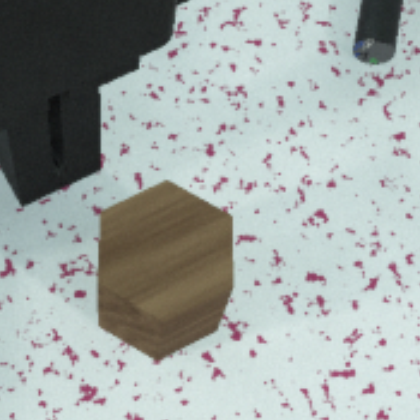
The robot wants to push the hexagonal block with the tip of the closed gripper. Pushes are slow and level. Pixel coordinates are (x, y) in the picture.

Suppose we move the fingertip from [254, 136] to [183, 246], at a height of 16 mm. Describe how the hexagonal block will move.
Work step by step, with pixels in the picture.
In the picture, it goes mostly down.
The center of mass is at [161, 274]. Projected to the push's height, it's at [160, 280].
The push's line passes through the center of mass.
Pushing down, through the center of mass, slides it with almost no turn.
Answer: It slides along with almost no turn.
